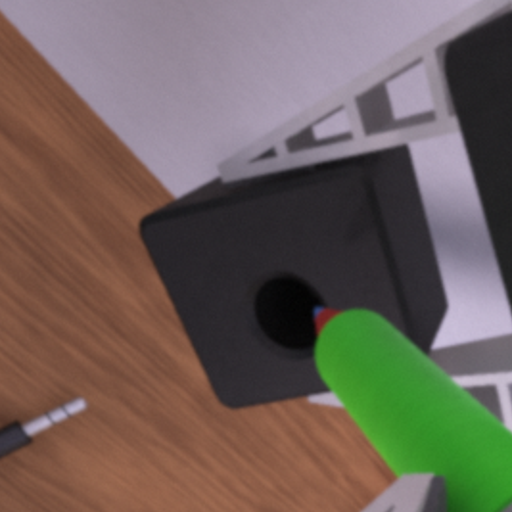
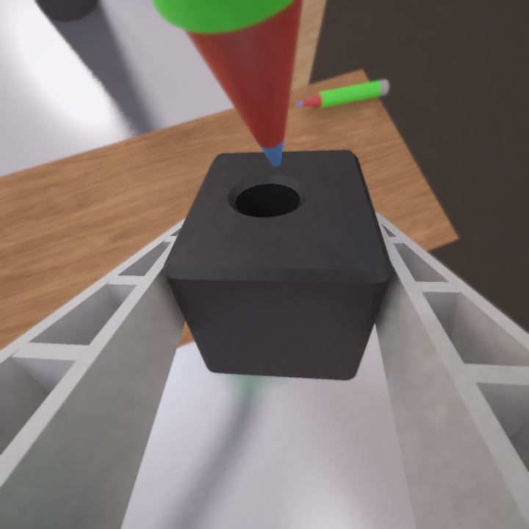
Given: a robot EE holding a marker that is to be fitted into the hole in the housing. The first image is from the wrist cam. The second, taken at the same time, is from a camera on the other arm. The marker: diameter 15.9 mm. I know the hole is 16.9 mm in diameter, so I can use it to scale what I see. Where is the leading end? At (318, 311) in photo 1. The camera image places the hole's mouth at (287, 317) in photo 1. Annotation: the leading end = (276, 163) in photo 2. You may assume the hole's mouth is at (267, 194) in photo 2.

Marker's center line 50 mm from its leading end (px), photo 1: (394, 393)
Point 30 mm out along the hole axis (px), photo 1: (242, 367)
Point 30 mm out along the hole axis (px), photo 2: (257, 50)
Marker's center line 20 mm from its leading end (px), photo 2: (254, 64)
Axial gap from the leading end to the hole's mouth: 14.8 mm
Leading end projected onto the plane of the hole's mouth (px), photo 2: (278, 226)
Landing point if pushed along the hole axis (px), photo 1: (336, 289)
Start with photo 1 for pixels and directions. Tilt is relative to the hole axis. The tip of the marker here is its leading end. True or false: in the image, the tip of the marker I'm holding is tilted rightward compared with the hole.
False
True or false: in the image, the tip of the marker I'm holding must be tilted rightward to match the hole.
True
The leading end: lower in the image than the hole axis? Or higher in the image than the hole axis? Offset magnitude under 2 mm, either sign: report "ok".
Higher
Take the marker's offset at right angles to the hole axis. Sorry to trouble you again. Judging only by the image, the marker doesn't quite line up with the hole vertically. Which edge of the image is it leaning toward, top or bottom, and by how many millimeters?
Top, 6.5 mm
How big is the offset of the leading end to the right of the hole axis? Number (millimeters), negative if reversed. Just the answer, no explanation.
12.5
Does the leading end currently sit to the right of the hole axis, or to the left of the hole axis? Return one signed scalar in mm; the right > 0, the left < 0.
12.5
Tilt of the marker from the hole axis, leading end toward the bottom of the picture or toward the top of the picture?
Down
